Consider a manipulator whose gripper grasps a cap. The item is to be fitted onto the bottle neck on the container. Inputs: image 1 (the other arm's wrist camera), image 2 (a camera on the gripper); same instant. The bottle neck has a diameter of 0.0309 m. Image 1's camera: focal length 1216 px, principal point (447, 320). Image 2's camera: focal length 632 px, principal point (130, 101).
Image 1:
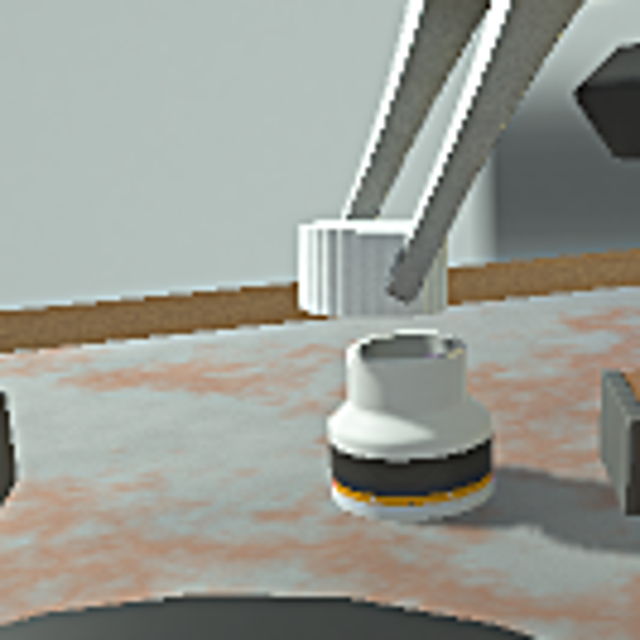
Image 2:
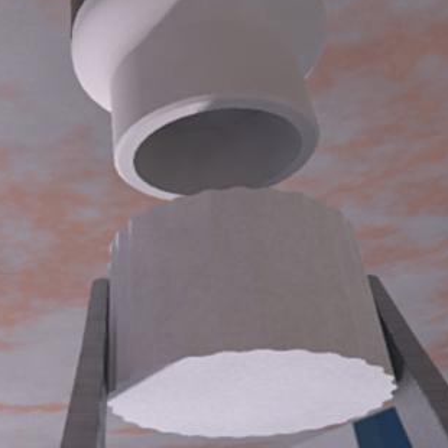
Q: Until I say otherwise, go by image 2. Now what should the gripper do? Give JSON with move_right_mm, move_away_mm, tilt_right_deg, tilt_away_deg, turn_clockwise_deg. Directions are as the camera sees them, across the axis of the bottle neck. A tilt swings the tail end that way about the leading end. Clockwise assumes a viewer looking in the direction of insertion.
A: {"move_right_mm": 0.4, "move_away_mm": -9.2, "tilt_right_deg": 2, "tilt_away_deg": 6, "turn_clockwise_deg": 0}
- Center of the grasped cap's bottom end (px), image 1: (374, 308)
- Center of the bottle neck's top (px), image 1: (406, 346)
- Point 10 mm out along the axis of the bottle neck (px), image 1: (404, 308)
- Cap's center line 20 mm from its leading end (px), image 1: (374, 229)
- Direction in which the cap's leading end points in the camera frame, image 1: [-0.01, 0.99, 0.14]
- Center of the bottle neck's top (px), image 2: (216, 156)
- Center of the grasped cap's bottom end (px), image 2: (230, 254)
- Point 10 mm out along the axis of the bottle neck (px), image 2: (227, 217)
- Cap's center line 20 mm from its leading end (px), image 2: (247, 393)
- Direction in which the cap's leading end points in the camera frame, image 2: [-0.01, -0.75, 0.66]
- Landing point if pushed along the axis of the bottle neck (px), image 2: (219, 185)
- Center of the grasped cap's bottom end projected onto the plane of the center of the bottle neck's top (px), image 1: (376, 352)
